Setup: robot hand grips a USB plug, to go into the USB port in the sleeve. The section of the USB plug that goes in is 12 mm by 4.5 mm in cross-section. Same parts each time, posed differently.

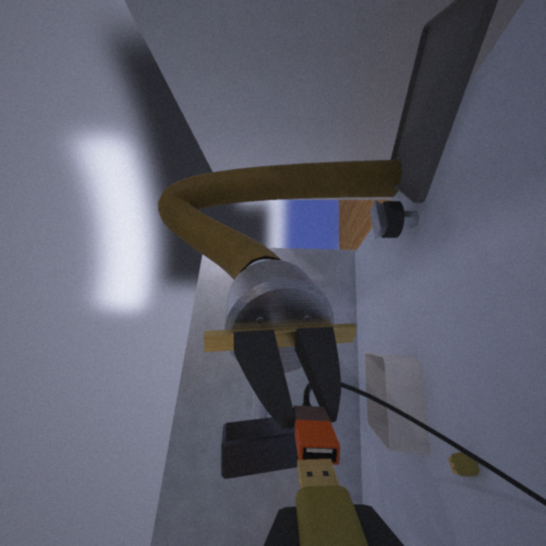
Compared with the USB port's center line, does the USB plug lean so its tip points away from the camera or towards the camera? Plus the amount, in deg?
0 degrees

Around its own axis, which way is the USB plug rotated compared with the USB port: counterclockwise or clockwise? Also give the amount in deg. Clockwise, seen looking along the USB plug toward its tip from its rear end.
4 degrees counterclockwise

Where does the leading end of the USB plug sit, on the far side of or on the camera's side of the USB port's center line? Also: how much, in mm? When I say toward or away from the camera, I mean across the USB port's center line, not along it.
0.3 mm to the far side
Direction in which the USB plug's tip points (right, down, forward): [-0.01, 0.00, 1.00]

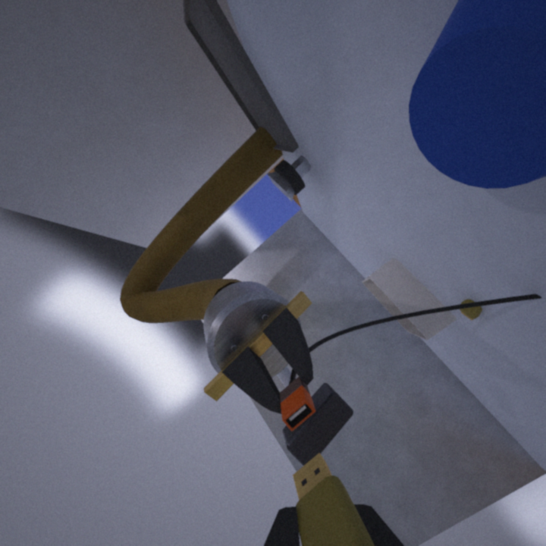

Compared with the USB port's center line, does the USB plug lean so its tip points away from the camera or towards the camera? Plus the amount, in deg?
4 degrees away

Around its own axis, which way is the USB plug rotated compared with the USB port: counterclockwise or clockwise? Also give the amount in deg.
7 degrees clockwise

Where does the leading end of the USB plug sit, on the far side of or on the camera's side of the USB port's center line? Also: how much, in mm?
1.7 mm to the far side
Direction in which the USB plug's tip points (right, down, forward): [-0.12, 0.08, 0.99]

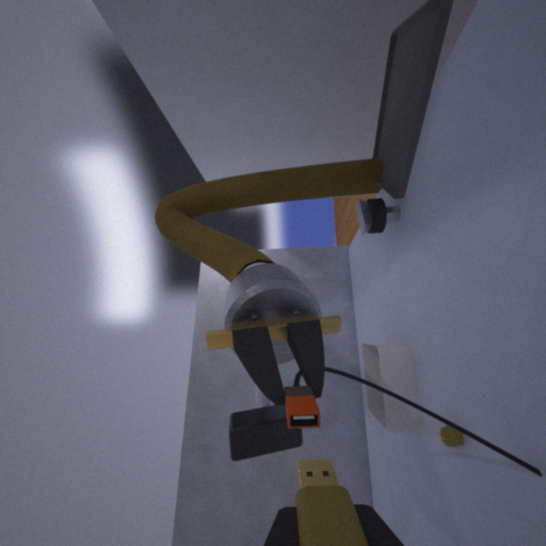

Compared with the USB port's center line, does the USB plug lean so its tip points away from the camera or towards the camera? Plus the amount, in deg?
0 degrees

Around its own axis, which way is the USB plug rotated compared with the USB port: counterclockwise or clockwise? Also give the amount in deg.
0 degrees

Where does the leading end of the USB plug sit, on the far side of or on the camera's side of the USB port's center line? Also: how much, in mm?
0.0 mm
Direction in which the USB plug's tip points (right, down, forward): [-0.01, 0.00, 1.00]
